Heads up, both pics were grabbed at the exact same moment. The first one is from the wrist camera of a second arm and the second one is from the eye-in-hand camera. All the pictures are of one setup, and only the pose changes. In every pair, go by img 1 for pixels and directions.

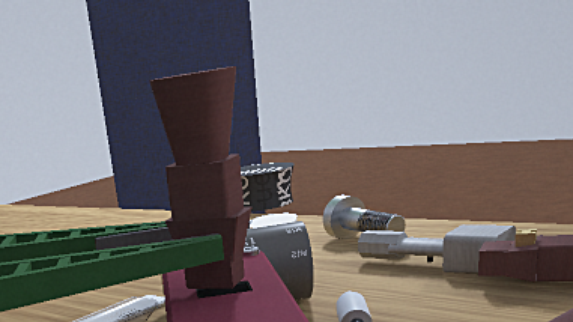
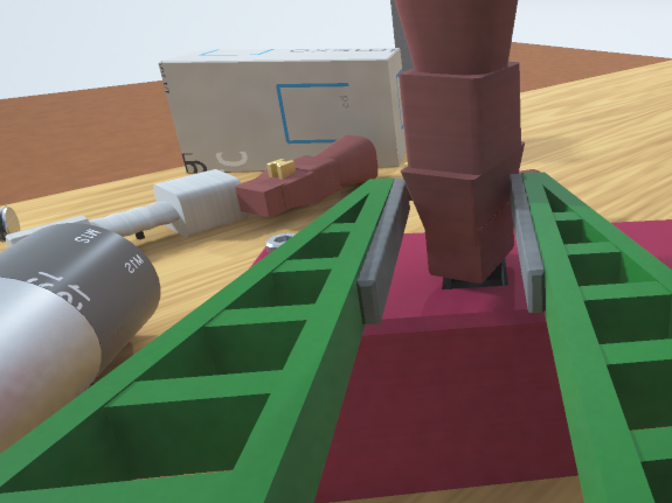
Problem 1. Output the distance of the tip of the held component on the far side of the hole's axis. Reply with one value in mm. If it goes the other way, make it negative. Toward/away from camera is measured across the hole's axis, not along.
0.0
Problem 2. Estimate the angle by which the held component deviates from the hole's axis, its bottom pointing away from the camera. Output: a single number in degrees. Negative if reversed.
0
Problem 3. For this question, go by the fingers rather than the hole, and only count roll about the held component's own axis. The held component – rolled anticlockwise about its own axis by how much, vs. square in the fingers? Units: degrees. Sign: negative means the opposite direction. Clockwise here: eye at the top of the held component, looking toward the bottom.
-26
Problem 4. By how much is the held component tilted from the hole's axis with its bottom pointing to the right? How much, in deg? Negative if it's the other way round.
0
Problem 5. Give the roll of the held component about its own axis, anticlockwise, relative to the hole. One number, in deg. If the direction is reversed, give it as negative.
-26
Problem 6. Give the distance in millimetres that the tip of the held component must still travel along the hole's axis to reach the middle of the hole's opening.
2.1 mm

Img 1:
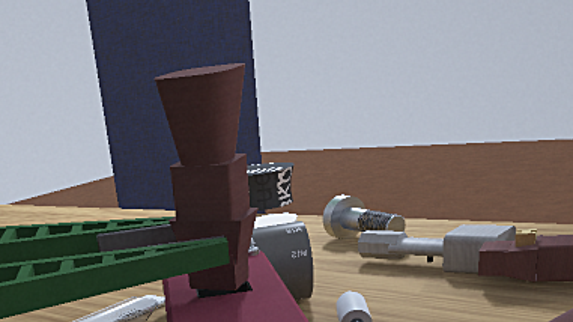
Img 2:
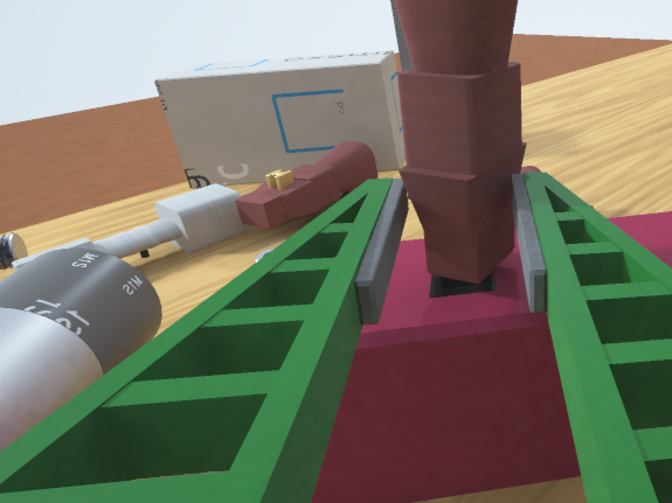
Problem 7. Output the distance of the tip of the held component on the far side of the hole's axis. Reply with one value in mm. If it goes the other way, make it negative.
-2.3
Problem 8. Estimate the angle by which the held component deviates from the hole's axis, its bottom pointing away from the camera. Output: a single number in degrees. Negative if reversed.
4
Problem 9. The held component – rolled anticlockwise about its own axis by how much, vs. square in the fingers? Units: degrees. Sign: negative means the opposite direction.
-29
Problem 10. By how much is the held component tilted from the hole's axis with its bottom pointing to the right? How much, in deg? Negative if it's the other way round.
-1
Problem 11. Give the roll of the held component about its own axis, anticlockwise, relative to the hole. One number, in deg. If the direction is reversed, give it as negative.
-29
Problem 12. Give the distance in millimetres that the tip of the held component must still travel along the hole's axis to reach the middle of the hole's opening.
2.5 mm
